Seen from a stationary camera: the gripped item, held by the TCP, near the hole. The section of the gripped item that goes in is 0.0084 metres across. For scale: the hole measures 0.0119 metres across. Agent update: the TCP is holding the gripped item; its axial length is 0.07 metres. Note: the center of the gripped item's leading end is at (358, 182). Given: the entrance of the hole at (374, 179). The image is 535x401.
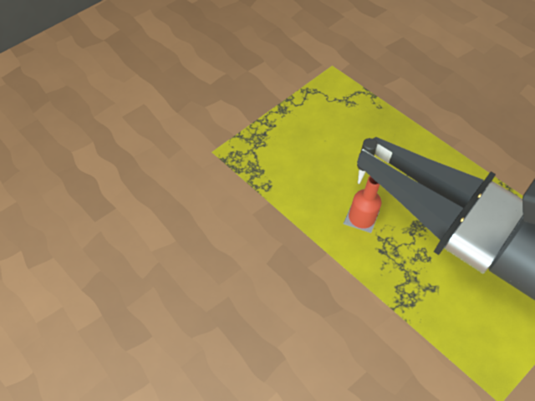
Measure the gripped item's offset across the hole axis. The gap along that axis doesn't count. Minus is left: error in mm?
-15.0 mm
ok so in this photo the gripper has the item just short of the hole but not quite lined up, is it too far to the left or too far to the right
too far to the left
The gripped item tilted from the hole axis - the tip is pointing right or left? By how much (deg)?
0°
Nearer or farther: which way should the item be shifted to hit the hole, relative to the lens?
Farther
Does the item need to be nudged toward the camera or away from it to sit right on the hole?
Away from it
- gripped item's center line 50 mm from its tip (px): (366, 155)
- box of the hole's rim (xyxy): [369, 175, 379, 184]
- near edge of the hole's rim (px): (373, 184)
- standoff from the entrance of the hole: 1.1 mm
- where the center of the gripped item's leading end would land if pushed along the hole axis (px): (358, 183)
